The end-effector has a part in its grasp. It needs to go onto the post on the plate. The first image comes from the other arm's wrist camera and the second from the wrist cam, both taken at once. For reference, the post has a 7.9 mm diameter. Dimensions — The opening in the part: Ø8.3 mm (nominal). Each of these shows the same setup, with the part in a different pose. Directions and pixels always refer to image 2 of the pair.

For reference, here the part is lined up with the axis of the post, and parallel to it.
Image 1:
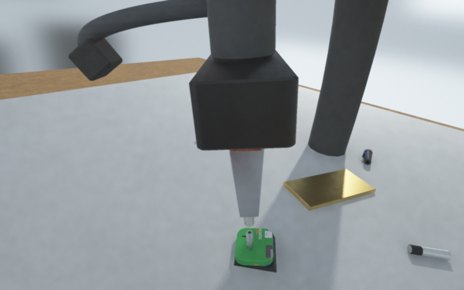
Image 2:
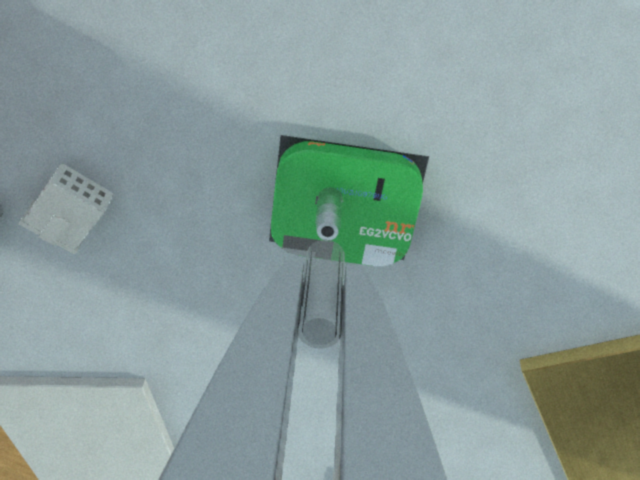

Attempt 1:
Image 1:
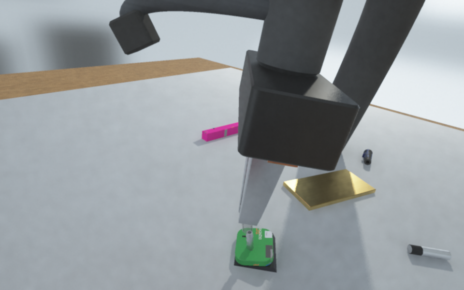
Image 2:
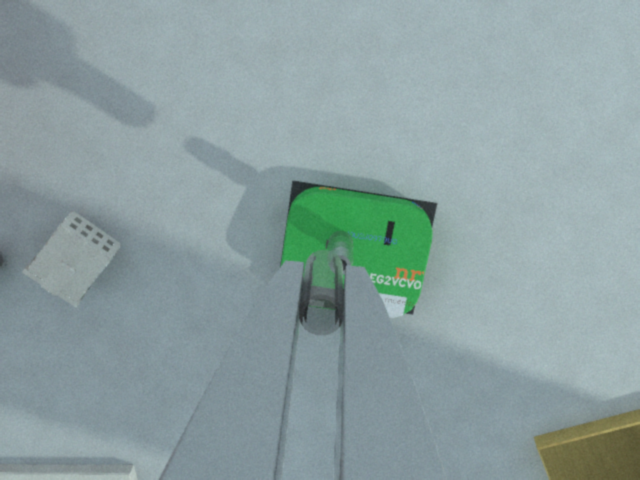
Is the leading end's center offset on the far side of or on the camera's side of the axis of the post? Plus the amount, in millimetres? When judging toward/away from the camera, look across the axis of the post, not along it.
2 mm to the camera's side

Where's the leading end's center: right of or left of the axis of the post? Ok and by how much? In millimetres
5 mm left

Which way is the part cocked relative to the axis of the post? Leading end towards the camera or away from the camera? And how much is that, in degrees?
1° away

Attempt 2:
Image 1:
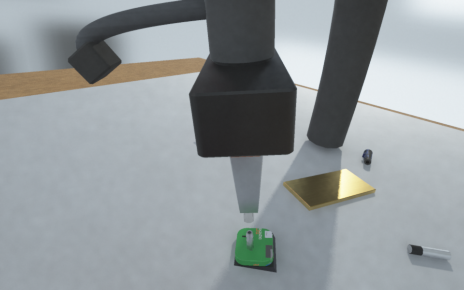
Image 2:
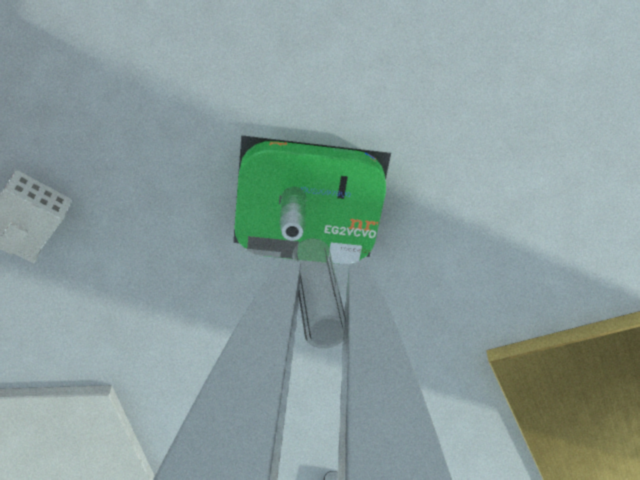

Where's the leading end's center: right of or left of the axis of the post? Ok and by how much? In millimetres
6 mm right

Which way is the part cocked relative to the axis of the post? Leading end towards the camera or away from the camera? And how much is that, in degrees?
1° towards

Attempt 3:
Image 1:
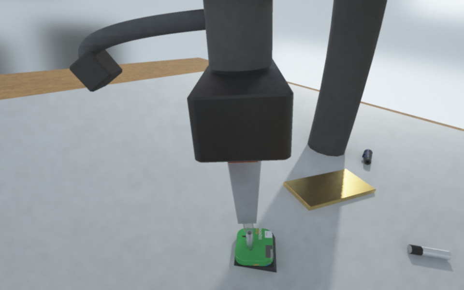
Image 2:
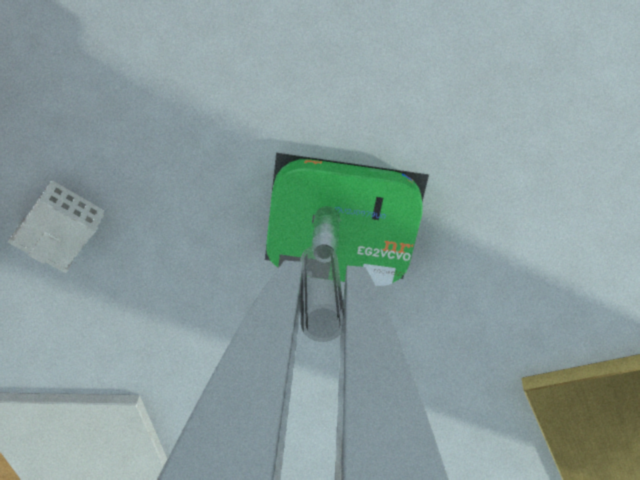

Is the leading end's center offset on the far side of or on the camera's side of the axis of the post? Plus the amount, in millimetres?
0 mm

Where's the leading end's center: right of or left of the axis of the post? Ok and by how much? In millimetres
1 mm left

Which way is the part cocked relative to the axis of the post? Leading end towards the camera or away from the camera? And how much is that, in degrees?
8° away

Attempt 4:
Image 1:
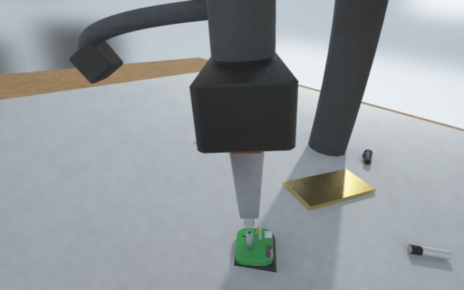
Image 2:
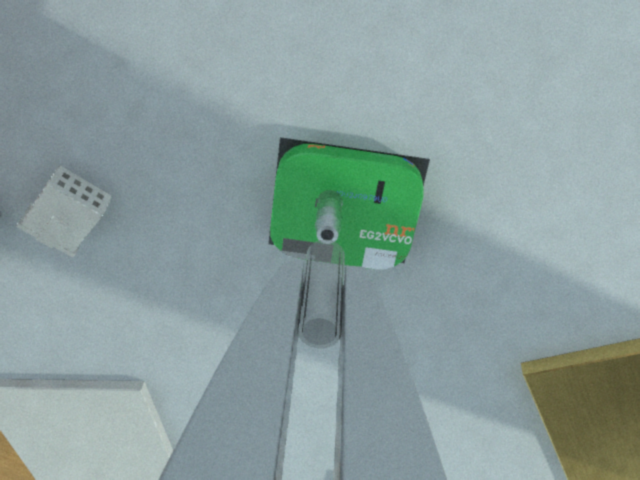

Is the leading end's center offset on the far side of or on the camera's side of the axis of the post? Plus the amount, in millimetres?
0 mm

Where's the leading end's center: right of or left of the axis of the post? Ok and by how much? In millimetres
0 mm

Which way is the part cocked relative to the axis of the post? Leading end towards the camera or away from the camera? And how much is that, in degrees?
0°
